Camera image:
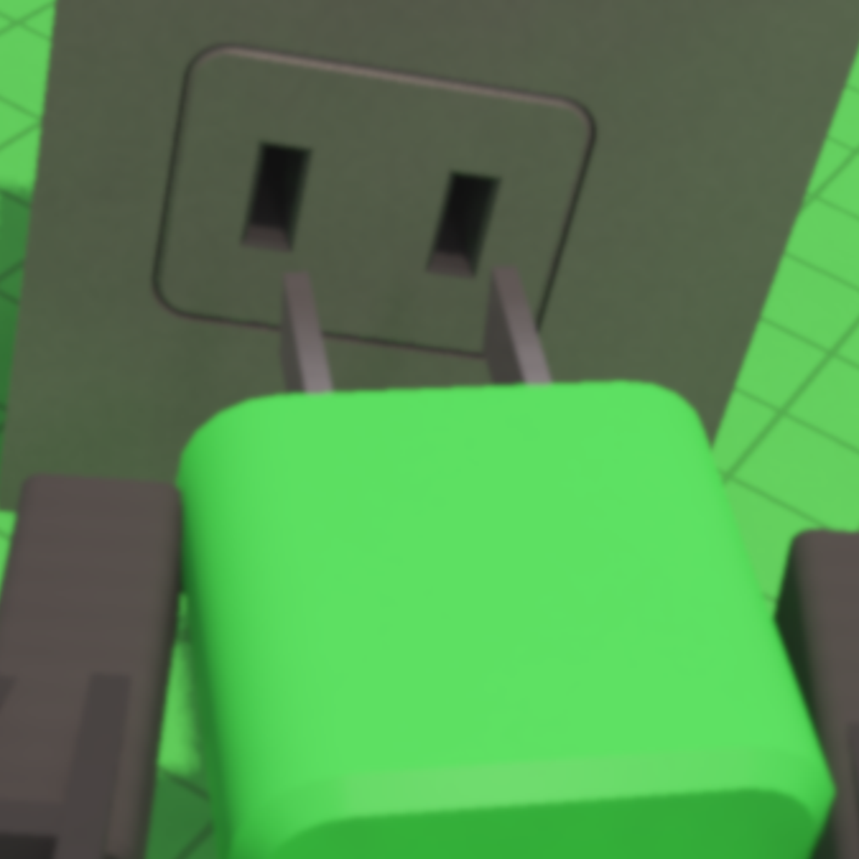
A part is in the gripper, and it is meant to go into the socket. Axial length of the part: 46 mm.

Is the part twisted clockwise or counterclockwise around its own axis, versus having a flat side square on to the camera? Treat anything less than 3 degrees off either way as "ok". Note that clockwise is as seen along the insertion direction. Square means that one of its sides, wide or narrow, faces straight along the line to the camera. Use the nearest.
clockwise

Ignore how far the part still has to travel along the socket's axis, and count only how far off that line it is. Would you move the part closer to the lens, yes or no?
No

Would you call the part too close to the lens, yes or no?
Yes

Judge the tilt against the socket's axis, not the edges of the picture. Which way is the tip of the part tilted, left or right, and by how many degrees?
Left, 6 degrees

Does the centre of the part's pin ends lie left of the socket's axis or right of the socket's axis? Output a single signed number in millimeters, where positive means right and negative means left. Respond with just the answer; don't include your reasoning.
1.3

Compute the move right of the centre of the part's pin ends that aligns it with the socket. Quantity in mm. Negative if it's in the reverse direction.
-1.3

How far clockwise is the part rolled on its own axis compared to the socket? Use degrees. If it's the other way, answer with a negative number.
-7

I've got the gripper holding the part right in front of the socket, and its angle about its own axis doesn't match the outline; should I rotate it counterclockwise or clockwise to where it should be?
Rotate it 7° clockwise.

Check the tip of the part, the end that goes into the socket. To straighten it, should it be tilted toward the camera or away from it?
Away from it

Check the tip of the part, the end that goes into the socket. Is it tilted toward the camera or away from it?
Toward the camera

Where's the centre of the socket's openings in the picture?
(369, 211)

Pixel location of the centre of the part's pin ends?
(396, 307)

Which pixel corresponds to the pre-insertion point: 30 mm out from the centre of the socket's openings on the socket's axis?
(388, 505)

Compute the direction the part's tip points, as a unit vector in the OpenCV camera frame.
[-0.17, -0.70, 0.69]

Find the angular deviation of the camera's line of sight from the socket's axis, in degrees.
34

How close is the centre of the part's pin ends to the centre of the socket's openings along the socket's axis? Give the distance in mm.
15.7 mm

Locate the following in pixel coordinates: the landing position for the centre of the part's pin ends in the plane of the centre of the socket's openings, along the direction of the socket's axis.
(385, 165)
